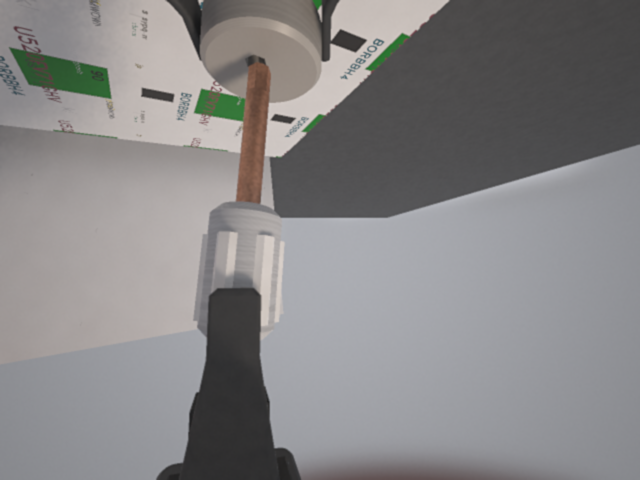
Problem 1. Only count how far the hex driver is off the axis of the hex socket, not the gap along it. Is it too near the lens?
Yes
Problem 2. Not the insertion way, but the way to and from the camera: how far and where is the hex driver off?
4 mm too close to the camera
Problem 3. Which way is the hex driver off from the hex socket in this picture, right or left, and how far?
Right, 2 mm
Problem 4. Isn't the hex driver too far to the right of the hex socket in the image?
Yes
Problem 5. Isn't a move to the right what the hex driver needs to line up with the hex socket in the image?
No
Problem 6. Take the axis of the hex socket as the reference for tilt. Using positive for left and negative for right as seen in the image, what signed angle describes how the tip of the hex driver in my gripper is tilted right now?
-3°
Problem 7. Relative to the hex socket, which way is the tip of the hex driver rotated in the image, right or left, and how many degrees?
Right, 3 degrees
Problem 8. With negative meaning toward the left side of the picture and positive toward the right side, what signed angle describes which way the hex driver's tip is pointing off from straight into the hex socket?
+3°
